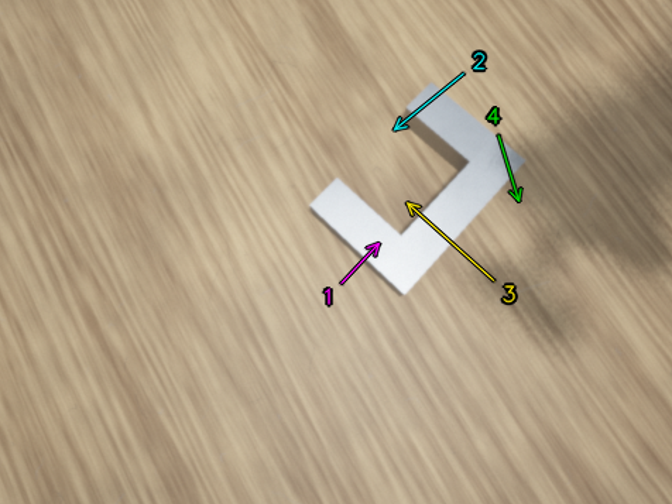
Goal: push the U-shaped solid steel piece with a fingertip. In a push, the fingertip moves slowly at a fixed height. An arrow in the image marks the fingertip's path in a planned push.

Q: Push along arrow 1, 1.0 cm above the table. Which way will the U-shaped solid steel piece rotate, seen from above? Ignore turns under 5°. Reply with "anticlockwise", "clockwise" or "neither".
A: neither
